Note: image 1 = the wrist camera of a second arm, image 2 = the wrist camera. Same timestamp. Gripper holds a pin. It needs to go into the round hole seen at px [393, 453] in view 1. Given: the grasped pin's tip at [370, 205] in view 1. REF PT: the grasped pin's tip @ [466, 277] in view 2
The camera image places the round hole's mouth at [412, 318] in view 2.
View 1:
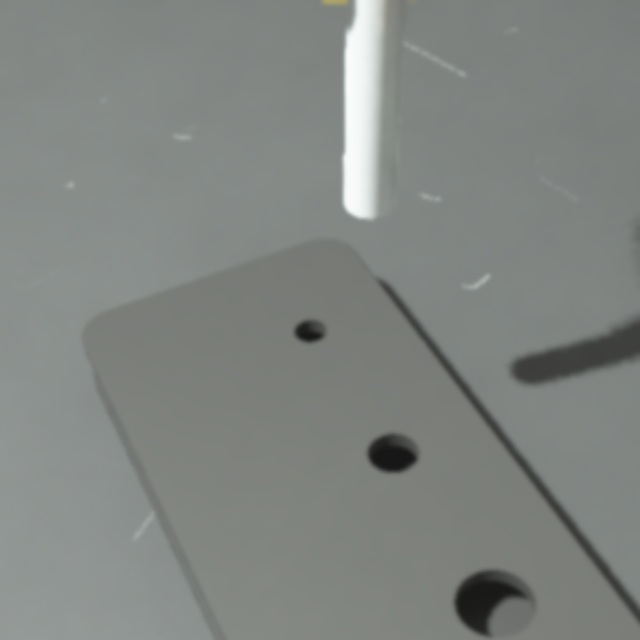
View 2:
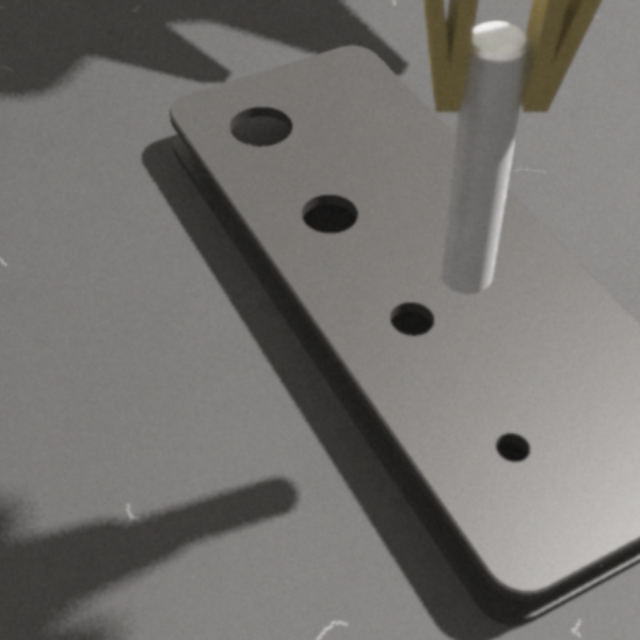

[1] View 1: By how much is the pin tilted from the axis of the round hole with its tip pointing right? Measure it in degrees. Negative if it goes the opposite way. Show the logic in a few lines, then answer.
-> Tip at [370, 205]
20 mm back along its center line: [374, 77]
If it were straight, that would be at [368, 77]
The difference has a component of 6.6 px right
At about 7.7 px/mm, that's 6.6 / 7.7 = 0.9 mm
Its back end leans asin(0.9 / 20) = 3° that way, so its tip points left
Final answer: -3
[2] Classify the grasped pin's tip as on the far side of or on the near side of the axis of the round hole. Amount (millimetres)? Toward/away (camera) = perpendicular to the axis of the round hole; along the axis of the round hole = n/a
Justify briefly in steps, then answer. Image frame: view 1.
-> View 1: tip at [370, 205], round hole at [393, 453]
View 2: tip at [466, 277], round hole at [412, 318]
Let g be the gap along the axis, d the offset away from view 1's camera, and s the offset to the right in view 1
s ≈ -3.0 mm
In view 1 it looks 35.6 mm out along the axis: 0.65 g + 0.76 d + 0.01 s = 35.6
In view 2 it looks 7.0 mm out along the axis: 0.65 g - 0.74 d - 0.15 s = 7.0
Solving: g = 32.1 mm, d = 19.4 mm
Final answer: 19.4 mm to the far side
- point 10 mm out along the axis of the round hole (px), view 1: [393, 409]
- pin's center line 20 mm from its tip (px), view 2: [480, 173]
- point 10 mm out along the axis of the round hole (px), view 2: [417, 281]
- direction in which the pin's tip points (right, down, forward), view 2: [0.04, 0.65, 0.76]
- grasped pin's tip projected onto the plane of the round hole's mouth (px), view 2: [441, 405]
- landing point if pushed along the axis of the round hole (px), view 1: [373, 365]
